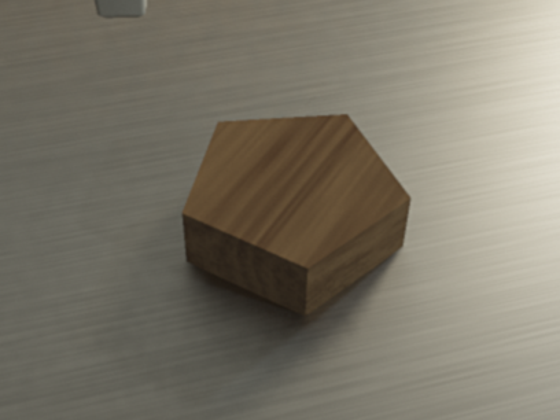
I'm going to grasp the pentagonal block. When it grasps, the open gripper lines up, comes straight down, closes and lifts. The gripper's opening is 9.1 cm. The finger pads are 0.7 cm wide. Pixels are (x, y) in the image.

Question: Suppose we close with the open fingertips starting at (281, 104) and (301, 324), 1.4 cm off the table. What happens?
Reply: It's held firmly, and lifts cleanly.
